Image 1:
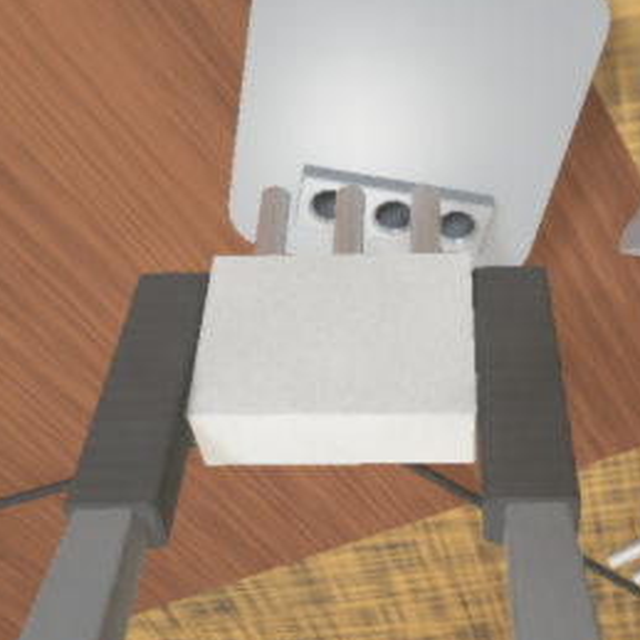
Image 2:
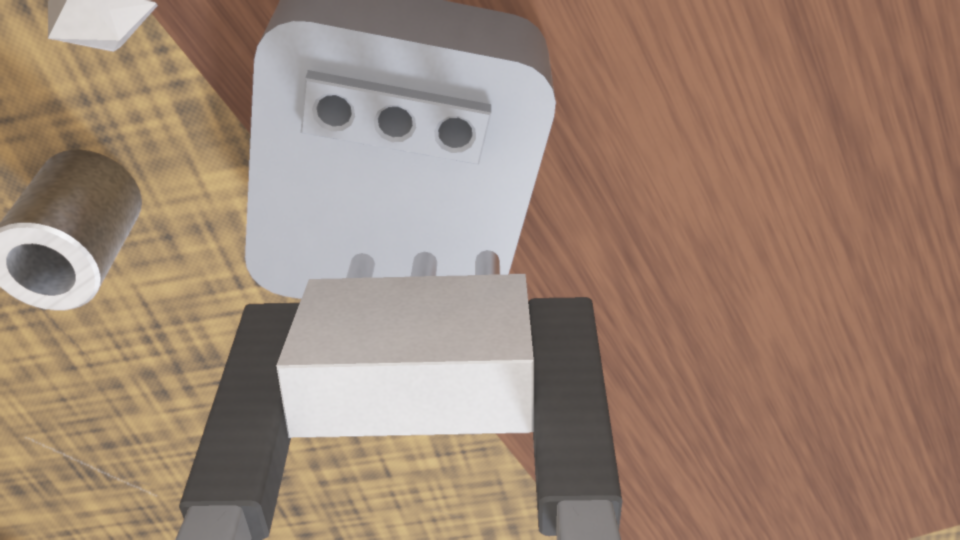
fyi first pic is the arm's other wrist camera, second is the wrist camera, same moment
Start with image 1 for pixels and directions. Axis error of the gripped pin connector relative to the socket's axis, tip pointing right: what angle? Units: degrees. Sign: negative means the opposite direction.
-0.7
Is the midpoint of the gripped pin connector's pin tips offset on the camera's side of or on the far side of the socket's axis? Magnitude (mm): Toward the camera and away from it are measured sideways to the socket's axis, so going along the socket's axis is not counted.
Camera's side, 18.9 mm
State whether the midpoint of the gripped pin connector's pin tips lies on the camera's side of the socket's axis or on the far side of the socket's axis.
Camera's side
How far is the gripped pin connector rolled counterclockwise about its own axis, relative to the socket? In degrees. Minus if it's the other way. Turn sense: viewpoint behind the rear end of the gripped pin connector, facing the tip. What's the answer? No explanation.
13.3
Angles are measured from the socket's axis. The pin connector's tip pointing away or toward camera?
toward
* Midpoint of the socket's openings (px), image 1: (393, 217)
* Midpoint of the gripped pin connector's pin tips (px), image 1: (351, 194)
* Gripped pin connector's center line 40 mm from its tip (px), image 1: (337, 411)
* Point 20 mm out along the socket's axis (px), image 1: (391, 288)
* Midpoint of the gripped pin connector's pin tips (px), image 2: (425, 262)
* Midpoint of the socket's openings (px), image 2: (394, 123)
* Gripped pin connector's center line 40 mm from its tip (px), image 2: (409, 383)
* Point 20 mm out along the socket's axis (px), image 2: (385, 178)
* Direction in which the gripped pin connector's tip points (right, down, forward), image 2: [0.00, -0.46, 0.89]
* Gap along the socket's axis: 19.3 mm
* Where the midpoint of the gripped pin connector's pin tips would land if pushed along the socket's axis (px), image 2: (430, 206)
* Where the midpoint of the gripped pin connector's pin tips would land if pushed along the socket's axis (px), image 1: (356, 129)
